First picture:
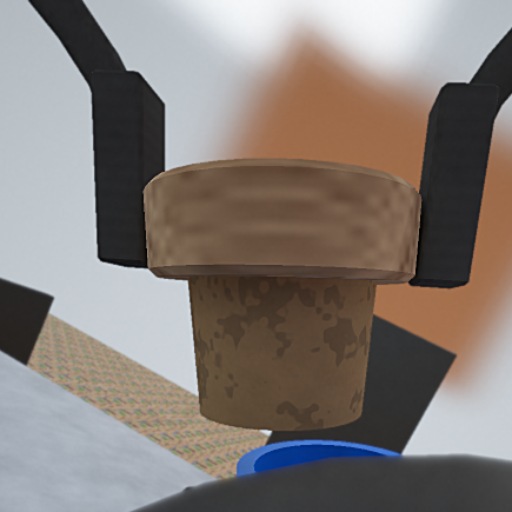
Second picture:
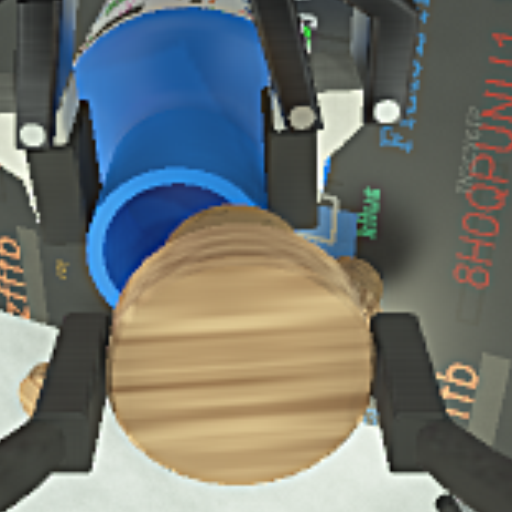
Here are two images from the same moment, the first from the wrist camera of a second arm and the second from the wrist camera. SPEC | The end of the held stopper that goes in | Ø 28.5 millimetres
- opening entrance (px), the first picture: (336, 468)
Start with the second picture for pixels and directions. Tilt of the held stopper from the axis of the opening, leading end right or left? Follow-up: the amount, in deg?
left, 2 deg
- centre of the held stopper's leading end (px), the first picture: (281, 408)
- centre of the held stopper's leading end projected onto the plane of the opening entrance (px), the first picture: (277, 467)
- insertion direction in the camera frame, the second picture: [-0.01, -0.40, 0.92]
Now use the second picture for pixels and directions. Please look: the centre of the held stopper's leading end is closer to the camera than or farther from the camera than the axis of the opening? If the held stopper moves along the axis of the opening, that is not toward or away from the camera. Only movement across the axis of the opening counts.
closer
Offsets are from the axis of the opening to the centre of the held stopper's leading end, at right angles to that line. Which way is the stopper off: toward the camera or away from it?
Toward the camera, 2.3 mm.
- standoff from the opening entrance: 10.4 mm
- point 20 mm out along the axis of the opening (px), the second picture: (173, 310)
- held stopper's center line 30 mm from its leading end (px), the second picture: (241, 370)
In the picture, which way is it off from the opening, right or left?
right
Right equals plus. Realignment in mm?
-10.0 mm
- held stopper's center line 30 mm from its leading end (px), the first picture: (283, 214)
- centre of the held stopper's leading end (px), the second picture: (233, 273)
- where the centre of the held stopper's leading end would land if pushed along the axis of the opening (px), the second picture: (233, 245)
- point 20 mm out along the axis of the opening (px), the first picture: (346, 354)
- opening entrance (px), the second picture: (179, 253)
